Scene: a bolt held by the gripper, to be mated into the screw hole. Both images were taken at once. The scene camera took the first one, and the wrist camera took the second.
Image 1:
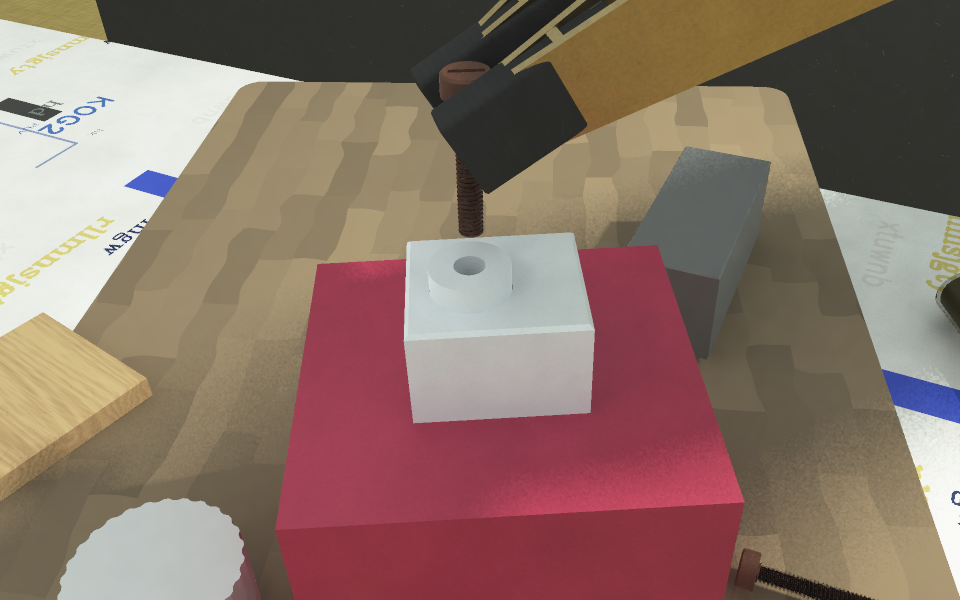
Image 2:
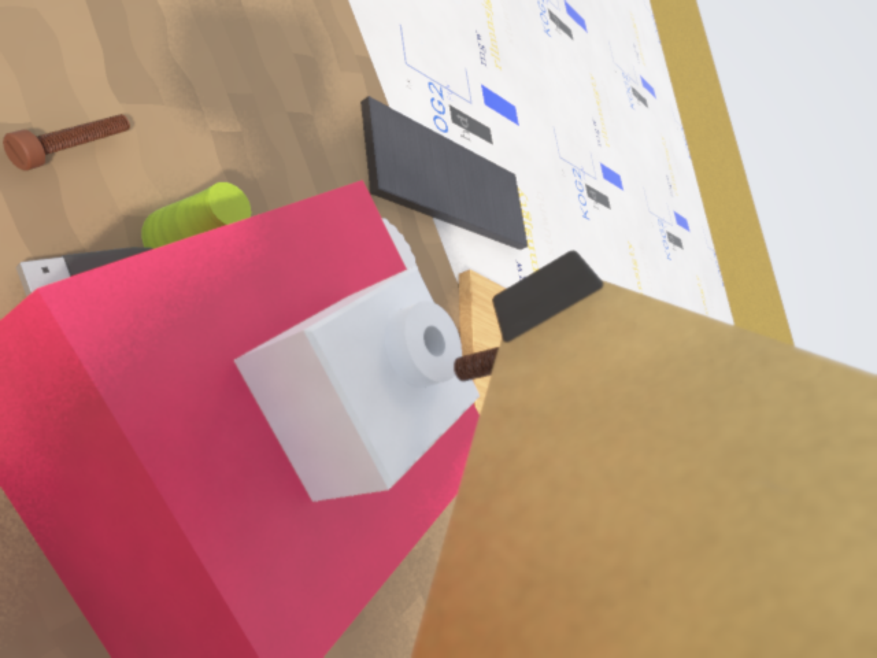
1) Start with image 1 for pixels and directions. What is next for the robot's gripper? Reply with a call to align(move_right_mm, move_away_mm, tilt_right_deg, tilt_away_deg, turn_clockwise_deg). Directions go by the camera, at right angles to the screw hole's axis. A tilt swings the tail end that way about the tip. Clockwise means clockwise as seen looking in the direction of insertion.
align(-0.8, -8.1, -1, -2, 0)
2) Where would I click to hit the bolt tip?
(471, 231)
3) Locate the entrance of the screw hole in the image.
(469, 265)
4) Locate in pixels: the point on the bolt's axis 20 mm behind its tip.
(468, 154)
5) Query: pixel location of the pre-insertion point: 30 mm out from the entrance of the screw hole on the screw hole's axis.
(463, 149)
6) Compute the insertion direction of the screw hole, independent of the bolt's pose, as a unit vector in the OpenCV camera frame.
[0.04, 0.78, 0.62]
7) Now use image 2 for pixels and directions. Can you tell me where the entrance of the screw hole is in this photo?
(434, 341)
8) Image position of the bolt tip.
(460, 369)
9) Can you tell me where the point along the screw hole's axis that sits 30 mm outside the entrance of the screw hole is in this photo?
(544, 303)
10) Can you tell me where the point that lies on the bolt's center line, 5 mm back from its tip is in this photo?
(478, 365)
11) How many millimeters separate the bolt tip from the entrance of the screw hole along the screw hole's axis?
3.9 mm
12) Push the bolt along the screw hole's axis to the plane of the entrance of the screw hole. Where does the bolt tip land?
(448, 373)
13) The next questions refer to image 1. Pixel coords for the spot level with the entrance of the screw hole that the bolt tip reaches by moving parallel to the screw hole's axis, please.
(471, 245)
